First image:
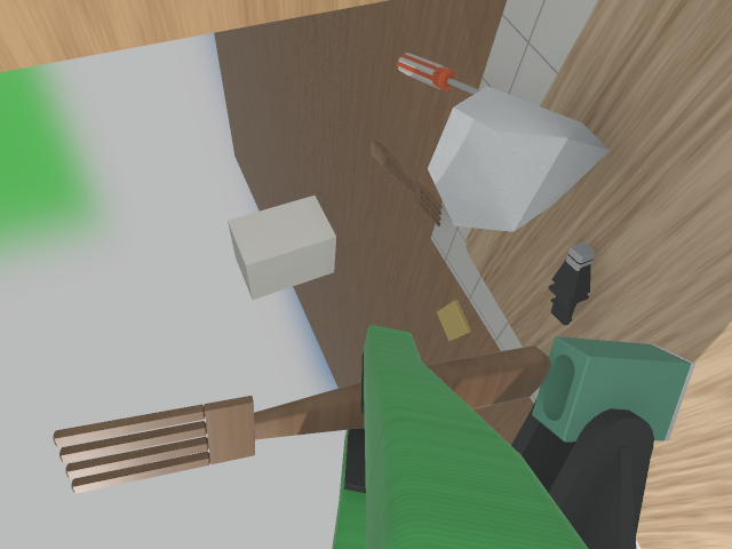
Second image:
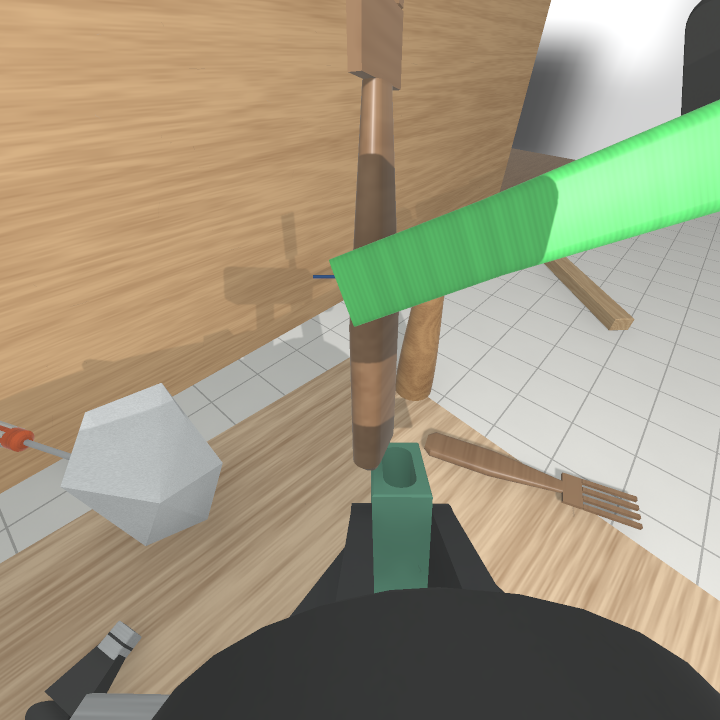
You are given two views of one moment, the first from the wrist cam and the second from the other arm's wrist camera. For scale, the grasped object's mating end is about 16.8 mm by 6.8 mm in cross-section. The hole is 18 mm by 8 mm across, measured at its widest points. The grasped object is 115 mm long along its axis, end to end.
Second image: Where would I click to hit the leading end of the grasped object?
(374, 456)
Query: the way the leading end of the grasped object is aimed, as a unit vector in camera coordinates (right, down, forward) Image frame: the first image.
[0.94, -0.11, 0.31]
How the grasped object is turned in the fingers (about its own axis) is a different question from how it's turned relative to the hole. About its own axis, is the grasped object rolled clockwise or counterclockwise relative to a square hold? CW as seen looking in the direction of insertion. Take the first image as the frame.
clockwise
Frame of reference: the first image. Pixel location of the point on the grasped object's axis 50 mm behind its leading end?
(367, 404)
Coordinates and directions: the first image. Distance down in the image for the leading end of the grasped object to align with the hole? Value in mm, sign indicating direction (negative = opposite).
5
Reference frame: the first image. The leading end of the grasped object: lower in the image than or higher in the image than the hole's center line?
higher
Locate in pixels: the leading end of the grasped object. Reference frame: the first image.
(542, 369)
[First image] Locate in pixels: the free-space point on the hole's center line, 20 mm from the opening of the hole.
(494, 385)
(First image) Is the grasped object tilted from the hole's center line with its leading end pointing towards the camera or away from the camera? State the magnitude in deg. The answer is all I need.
towards, 5.4°
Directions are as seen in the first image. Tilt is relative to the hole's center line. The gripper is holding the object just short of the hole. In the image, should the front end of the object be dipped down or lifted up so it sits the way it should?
down
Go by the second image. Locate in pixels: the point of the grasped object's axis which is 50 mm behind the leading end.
(375, 261)
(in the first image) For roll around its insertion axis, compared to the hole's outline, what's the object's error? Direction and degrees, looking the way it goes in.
Clockwise 20.3°
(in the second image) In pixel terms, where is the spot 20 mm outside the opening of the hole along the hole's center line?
(400, 391)
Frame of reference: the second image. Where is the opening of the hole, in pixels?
(398, 465)
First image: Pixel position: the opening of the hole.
(558, 387)
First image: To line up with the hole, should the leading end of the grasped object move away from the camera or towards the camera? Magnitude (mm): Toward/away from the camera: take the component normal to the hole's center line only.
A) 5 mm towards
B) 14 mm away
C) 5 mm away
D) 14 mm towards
A
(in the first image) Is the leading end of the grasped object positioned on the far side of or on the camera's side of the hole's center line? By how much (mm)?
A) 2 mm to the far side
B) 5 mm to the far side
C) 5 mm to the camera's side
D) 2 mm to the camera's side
B
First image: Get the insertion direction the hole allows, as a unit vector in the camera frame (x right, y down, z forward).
[0.92, 0.11, 0.37]
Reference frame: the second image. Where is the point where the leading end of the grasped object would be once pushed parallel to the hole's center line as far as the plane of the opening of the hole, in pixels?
(374, 460)
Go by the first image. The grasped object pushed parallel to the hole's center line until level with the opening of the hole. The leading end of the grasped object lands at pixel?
(545, 369)
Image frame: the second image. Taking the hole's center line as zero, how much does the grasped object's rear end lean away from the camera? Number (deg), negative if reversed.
-13.0
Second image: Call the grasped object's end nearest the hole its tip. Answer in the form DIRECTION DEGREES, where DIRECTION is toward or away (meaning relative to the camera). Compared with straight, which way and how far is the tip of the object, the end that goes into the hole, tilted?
away 13.0
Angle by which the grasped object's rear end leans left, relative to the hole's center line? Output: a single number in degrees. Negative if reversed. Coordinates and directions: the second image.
-0.7
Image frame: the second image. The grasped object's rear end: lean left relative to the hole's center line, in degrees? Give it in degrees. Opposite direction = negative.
-0.7
